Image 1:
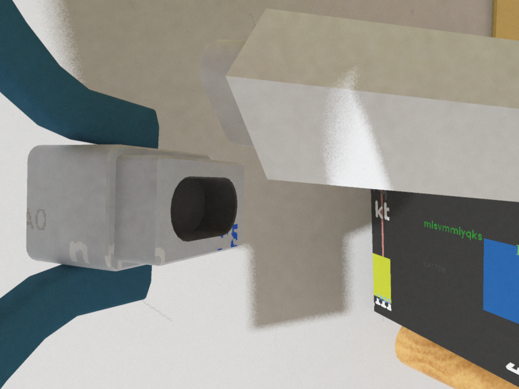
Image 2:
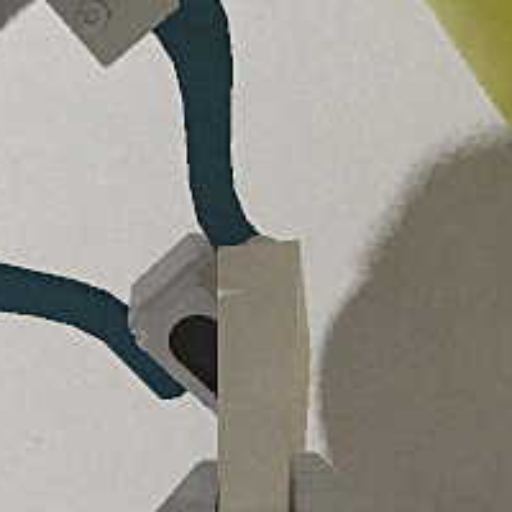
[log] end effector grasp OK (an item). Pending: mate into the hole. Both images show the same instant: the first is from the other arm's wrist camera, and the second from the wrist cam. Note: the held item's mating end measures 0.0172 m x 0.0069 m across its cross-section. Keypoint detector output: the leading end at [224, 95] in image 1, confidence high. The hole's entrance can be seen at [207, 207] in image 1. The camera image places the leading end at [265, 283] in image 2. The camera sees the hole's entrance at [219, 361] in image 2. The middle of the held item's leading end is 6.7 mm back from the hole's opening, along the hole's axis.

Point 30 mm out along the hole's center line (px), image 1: [400, 218]
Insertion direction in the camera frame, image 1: [-0.90, -0.04, 0.43]
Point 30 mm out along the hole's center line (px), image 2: [230, 449]
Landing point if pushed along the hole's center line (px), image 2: [261, 269]
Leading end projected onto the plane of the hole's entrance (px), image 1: [184, 97]
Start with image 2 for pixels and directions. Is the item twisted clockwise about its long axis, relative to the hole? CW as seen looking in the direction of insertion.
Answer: Yes
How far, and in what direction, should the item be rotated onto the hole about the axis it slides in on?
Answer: 36.5 degrees counterclockwise
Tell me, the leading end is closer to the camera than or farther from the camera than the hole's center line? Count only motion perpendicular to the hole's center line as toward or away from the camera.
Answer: Closer
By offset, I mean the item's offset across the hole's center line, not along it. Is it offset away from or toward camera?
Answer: Toward
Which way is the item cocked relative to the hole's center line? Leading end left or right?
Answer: Right
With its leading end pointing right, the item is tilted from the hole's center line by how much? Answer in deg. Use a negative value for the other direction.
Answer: 7.0
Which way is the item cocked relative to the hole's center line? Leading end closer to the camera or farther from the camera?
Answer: Closer
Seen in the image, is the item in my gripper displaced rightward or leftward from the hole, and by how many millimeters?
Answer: Rightward, 9.8 mm
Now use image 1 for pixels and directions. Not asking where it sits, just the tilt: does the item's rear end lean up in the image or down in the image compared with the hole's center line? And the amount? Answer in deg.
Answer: 8.0° down
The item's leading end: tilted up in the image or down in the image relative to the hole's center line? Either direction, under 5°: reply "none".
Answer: Up
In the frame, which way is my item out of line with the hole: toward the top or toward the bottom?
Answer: top
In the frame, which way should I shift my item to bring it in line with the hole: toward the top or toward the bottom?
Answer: bottom
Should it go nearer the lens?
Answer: No
